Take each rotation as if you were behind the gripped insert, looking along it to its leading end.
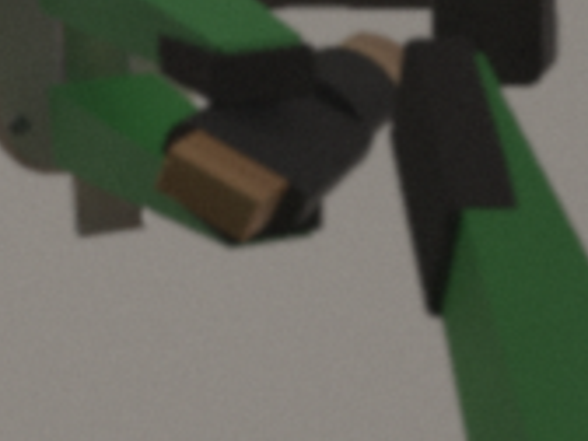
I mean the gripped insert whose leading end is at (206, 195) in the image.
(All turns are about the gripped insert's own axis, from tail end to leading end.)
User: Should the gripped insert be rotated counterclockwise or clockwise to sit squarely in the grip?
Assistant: Clockwise
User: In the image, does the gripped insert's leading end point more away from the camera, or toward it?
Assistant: Toward
